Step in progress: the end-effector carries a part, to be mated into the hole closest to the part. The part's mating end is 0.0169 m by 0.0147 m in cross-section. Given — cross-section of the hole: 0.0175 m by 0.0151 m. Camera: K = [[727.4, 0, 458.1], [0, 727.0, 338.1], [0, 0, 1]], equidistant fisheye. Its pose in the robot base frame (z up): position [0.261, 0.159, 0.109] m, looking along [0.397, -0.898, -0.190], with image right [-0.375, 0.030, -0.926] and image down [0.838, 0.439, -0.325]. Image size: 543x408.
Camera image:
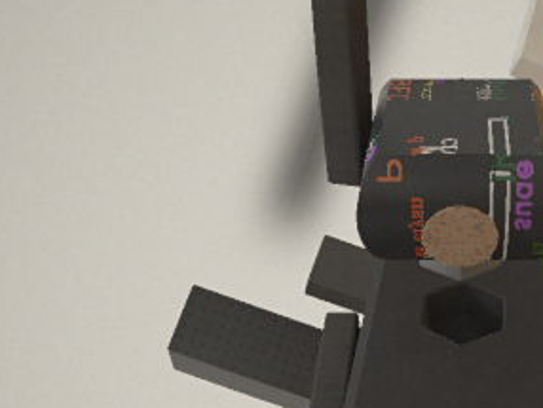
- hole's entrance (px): [463, 310]
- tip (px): [460, 252]
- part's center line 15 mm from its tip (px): [460, 184]
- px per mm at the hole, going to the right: 5.2
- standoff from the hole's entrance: 13.2 mm
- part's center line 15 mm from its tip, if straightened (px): [460, 183]
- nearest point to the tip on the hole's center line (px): [464, 258]
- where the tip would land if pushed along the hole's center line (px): [460, 304]
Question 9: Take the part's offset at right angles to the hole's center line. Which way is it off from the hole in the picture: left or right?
Left
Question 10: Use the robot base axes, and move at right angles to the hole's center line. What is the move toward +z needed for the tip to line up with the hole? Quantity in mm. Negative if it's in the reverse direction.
-0.8
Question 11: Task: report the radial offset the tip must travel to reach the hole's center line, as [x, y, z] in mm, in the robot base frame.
[0.3, 1.6, -0.8]
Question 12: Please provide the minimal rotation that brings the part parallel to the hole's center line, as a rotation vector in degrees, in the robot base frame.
[0, 0, 1]
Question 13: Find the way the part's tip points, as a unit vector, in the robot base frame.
[0.86, -0.35, -0.36]
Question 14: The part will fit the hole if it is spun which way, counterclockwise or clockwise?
clockwise
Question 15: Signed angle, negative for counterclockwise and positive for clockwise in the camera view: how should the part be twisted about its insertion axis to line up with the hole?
3°
